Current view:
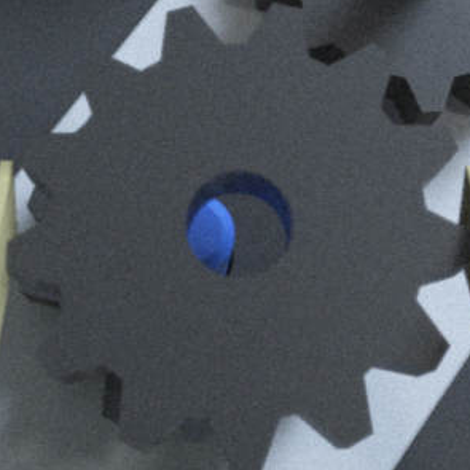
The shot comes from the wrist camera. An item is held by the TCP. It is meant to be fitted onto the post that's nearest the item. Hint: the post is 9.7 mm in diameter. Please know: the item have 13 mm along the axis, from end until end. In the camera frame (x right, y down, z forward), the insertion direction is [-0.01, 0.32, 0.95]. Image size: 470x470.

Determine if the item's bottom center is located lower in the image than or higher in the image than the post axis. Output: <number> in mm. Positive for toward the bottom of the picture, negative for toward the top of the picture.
+3
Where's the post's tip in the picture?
(195, 231)
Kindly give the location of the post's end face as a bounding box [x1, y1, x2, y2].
[167, 203, 223, 259]
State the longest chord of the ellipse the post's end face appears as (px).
56
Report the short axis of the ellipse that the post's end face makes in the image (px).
55
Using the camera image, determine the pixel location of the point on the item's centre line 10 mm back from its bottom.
(238, 228)
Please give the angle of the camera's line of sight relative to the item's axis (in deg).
8
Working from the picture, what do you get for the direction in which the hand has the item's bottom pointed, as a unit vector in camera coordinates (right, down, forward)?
[0.01, 0.32, 0.95]
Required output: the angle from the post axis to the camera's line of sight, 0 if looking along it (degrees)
9
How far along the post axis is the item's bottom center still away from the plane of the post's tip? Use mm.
Hard to tell from nearly end-on: roughly 6 to 24 mm. A look from the side would settle it.
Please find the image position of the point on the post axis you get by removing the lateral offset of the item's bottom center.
(196, 214)
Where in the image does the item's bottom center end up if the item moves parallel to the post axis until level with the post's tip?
(232, 257)
